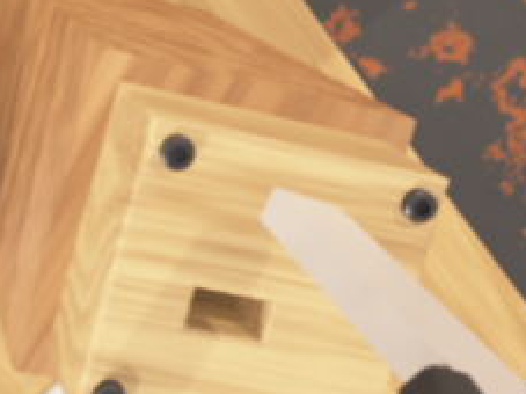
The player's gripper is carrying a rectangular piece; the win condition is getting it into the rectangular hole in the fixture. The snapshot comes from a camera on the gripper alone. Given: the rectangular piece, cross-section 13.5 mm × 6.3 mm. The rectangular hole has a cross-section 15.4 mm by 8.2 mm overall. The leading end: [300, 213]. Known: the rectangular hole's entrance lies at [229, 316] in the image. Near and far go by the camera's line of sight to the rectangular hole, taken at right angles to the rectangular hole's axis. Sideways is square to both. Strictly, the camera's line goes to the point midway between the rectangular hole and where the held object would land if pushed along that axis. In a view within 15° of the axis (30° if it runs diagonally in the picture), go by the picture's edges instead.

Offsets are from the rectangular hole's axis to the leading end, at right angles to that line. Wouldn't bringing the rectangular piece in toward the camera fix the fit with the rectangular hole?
No
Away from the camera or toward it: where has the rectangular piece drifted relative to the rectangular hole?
Toward it
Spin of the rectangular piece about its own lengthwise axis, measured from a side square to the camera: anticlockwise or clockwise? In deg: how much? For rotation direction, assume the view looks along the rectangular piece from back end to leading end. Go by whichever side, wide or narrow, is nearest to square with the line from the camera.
anticlockwise, 24°
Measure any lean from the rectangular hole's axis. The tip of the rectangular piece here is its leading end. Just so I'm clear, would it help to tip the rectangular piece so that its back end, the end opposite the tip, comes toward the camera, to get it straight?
Yes
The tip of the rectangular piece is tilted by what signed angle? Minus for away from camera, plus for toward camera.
+7°
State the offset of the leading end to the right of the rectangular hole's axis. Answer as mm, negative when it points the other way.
21.5
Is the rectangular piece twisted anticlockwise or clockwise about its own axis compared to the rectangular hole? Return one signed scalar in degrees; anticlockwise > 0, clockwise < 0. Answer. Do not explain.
-7
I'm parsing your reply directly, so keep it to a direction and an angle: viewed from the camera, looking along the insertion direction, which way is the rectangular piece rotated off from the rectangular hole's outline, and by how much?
clockwise 7°
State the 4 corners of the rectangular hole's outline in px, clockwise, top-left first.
[196, 287], [274, 302], [262, 344], [184, 329]
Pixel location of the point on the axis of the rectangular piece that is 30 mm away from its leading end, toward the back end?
[405, 322]
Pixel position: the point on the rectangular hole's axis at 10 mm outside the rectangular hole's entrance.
[252, 345]
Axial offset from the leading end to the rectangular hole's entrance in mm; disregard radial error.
9.3 mm
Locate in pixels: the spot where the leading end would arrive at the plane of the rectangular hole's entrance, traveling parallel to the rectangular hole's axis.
[276, 192]
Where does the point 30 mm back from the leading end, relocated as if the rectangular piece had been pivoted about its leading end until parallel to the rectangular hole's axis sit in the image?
[399, 300]
